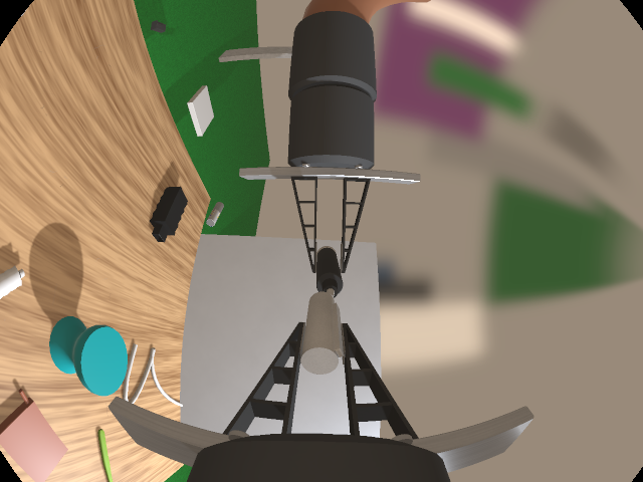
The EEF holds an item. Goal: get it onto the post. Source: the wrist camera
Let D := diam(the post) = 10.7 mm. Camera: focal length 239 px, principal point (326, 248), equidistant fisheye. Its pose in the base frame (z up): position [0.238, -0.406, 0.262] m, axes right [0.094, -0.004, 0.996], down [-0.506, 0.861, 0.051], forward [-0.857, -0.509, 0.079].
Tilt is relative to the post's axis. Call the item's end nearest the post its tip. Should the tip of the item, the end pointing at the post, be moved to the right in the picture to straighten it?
No
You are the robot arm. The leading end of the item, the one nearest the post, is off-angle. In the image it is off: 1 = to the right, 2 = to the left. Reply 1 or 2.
1
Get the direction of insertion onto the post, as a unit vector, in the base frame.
[-0.68, -0.74, 0.03]
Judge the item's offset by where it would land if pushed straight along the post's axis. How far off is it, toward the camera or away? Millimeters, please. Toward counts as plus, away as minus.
-2.6 mm
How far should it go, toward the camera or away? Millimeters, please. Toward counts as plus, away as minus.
+2.6 mm
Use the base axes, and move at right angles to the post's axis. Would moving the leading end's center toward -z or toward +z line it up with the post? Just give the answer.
+z
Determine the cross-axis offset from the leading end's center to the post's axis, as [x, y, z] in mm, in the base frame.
[2.5, -2.1, 5.4]
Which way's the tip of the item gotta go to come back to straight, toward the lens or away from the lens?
Toward
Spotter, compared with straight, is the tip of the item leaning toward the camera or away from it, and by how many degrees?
Away from the camera, 2°
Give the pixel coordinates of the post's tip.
(330, 297)
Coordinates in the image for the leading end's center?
(321, 303)
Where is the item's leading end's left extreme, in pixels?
(309, 303)
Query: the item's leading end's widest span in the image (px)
26 px
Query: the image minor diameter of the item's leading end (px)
22 px
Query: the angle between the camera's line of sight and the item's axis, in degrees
28°
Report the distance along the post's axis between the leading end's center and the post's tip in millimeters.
1.9 mm
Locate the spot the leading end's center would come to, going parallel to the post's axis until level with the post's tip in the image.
(321, 301)
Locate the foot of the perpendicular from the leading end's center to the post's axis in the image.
(331, 298)
